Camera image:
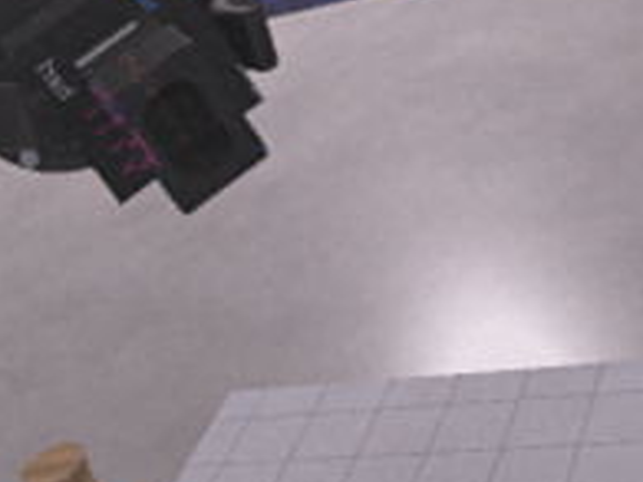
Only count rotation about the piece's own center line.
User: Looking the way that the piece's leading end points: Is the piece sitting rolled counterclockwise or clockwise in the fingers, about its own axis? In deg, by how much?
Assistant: 17.4° clockwise

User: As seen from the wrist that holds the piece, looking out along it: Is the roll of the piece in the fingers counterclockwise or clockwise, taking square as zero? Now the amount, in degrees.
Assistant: 17.4° clockwise
